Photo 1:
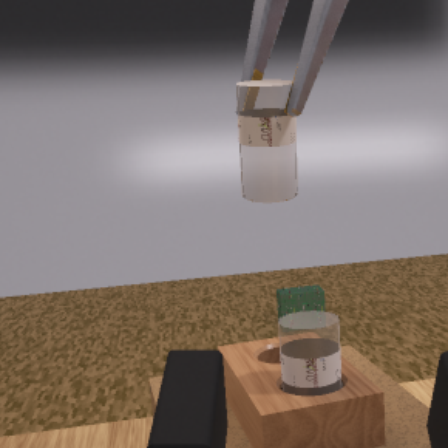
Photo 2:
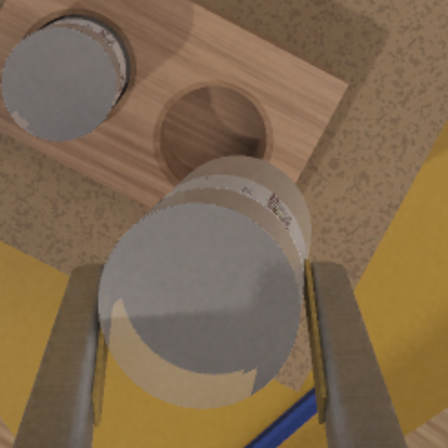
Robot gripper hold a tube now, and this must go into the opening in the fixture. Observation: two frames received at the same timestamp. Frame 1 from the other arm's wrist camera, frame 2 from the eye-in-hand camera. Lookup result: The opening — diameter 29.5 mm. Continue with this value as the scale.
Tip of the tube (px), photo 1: [270, 195]
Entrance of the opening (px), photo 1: [285, 352]
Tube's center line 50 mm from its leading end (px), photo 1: [266, 92]
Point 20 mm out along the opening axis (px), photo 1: [282, 316]
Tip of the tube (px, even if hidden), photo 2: [238, 227]
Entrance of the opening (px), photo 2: [213, 140]
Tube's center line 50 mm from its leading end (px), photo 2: [202, 297]
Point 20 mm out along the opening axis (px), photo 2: [213, 156]
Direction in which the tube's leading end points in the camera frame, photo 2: [0.11, 0.03, 0.99]
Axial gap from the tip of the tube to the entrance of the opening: 81.9 mm
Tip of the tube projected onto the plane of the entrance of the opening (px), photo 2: [229, 141]
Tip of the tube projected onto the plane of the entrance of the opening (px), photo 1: [279, 350]
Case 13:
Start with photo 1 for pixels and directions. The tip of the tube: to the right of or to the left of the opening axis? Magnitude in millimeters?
Left, 2.7 mm
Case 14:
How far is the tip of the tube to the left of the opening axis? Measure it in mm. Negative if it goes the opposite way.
2.7
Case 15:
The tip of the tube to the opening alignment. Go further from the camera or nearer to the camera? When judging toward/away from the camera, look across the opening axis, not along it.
Nearer
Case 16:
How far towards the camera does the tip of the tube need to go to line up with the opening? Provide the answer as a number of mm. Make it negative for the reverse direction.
3.4
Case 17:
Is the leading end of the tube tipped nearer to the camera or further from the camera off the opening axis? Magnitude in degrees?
Further, 9°
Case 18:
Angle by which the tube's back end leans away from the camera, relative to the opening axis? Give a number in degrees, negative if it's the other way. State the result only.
-9
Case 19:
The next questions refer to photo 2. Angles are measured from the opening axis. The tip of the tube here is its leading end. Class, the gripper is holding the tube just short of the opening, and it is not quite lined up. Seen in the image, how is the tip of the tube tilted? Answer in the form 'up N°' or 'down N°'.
down 5°
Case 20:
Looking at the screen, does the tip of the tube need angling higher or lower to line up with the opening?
Higher
